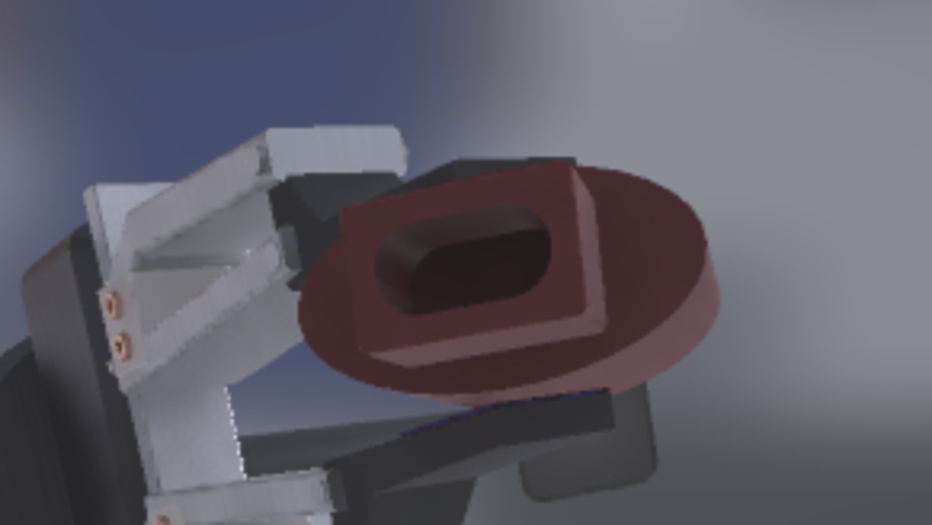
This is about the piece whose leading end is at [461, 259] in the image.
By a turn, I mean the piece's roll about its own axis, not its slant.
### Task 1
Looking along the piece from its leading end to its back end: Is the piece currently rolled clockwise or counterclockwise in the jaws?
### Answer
Clockwise
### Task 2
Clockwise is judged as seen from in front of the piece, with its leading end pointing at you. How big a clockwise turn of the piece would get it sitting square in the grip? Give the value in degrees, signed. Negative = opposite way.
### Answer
-3
